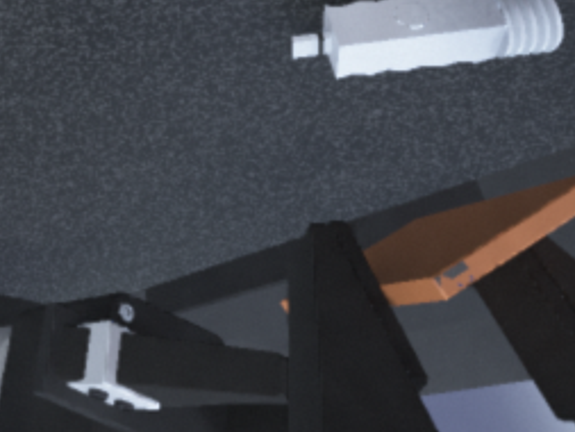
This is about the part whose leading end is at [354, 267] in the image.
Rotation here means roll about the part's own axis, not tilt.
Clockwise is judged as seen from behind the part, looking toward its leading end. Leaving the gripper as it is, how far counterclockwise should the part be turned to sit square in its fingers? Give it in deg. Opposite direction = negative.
-26
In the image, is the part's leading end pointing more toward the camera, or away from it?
Away
